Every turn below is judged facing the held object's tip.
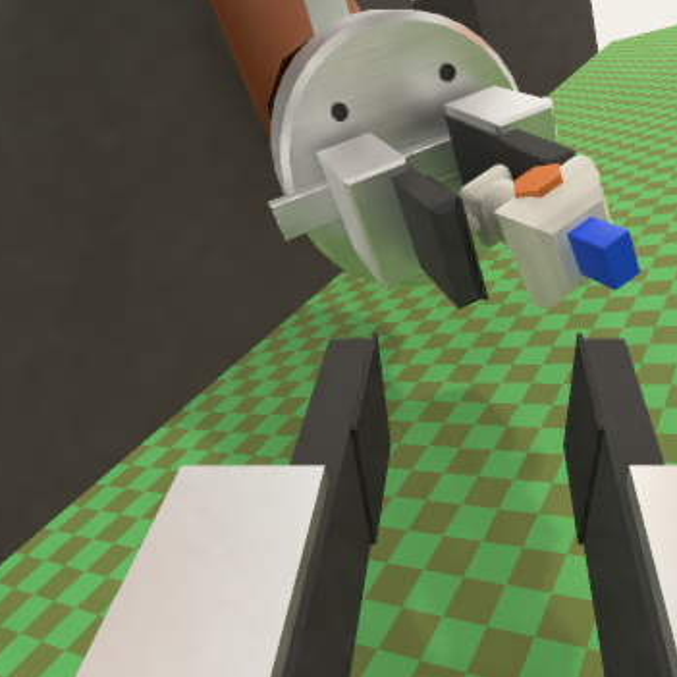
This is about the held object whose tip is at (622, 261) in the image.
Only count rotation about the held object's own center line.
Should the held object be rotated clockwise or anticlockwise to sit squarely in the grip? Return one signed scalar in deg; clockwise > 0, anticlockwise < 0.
10
